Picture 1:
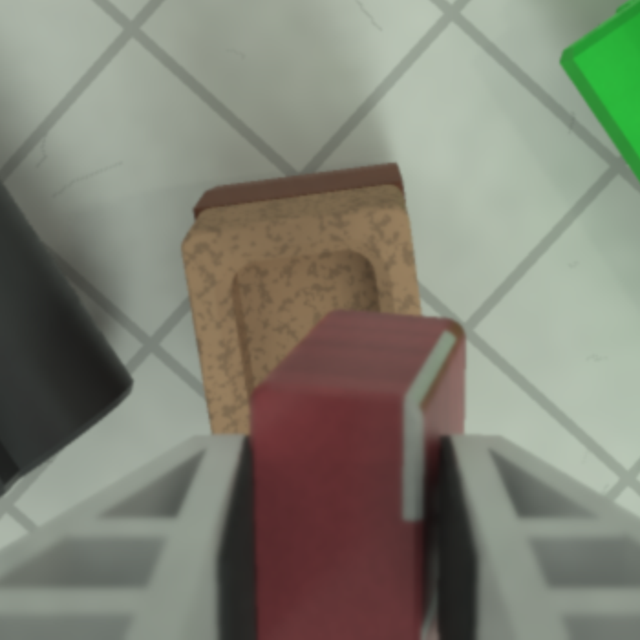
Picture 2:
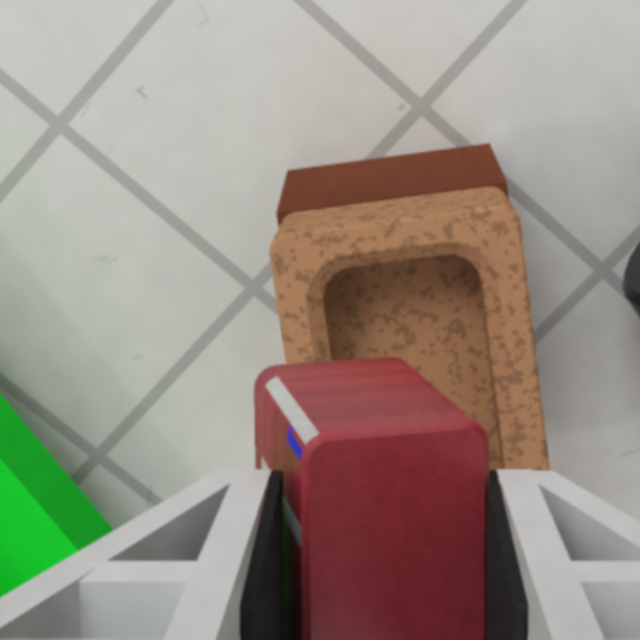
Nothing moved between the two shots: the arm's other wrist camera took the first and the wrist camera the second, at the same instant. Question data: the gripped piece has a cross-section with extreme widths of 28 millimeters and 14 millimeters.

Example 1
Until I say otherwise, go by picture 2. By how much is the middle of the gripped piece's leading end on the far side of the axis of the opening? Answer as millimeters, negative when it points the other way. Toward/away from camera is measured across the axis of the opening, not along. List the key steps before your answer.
Picture 2: leading end at (334, 514), opening at (417, 405)
Picture 1: leading end at (392, 451), opening at (317, 386)
Let g be the gap along the axis, d the offset away from picture 2's camera, and s the offset to the right in picture 2
s ≈ -7.9 mm
In picture 2 it looks 8.9 mm out along the axis: 0.3 g + 0.95 d + 0.09 s = 8.9
In picture 1 it looks 5.6 mm out along the axis: 0.33 g - 0.94 d + 0.06 s = 5.6
Solving: g = 24.9 mm, d = 2.3 mm
Answer: +2.3
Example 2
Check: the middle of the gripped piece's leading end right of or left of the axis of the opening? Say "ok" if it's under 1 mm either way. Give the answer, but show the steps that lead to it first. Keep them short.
Leading end at (334, 514), opening at (417, 405)
Gap along the axis ≈ 24.7 mm
Pushed straight in, it lands at (343, 424)
Its miss has a component of 73.4 px left
Scale that way ≈ 9.33 px/mm
Offset = 73.4 / 9.33 = 7.9 mm
Answer: Left
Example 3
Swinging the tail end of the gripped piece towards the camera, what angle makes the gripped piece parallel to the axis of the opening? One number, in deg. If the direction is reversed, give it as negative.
-2
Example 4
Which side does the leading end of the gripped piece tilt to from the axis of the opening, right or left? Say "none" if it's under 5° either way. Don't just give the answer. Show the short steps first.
Leading end at (334, 514)
20 mm back along its center line: (395, 610)
If it were straight, that would be at (323, 622)
The difference has a component of 72.2 px right
At about 13.74 px/mm, that's 72.2 / 13.74 = 5.3 mm
Its tail end leans asin(5.3 / 20) = 15° that way, so its leading end points left
Answer: Left
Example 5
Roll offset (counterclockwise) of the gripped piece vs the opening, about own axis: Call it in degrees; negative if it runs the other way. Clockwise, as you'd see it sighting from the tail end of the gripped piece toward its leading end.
-8
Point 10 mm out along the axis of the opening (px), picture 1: (314, 417)
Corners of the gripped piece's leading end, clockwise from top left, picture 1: (326, 311), (462, 322), (457, 587), (328, 570)
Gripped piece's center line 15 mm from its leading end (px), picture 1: (352, 523)
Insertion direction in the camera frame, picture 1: [0.00, -0.18, 0.98]
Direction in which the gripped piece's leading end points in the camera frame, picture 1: [0.26, -0.20, 0.94]
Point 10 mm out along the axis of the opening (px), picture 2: (419, 435)
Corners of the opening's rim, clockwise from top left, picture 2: (317, 274), (479, 253), (513, 531), (357, 551)
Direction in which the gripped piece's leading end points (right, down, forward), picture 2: [-0.26, -0.12, 0.96]
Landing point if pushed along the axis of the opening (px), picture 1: (384, 368)
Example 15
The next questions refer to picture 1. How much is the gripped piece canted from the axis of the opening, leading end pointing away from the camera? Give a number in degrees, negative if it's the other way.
-1
